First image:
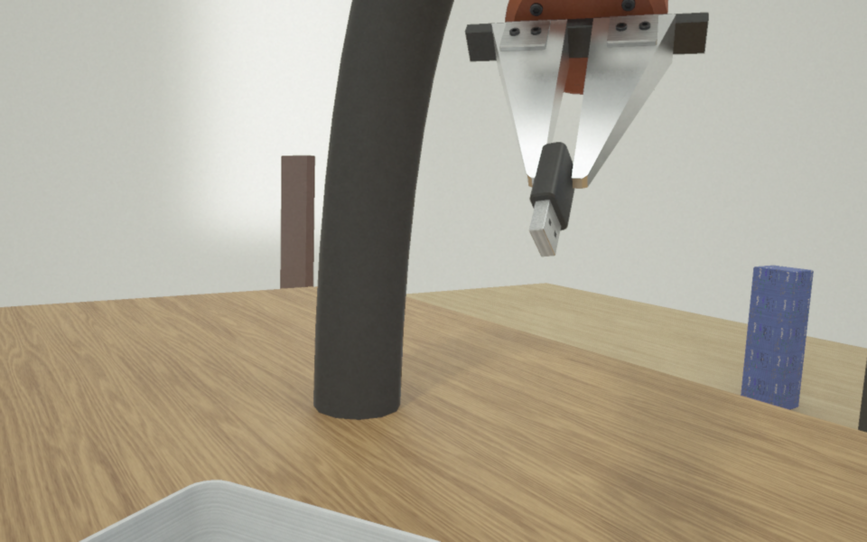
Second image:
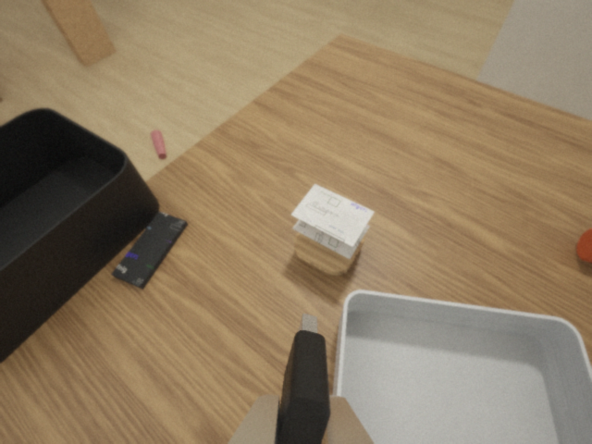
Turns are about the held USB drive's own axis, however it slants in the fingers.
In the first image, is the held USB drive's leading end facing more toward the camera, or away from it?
Toward
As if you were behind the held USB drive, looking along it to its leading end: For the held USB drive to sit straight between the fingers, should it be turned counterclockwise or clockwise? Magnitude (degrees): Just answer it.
Counterclockwise, 14 degrees
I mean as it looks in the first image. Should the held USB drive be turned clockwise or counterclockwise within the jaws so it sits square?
Clockwise
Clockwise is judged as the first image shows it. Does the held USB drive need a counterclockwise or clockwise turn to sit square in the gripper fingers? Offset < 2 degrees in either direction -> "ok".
Clockwise
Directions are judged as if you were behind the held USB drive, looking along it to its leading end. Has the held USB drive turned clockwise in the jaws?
Yes
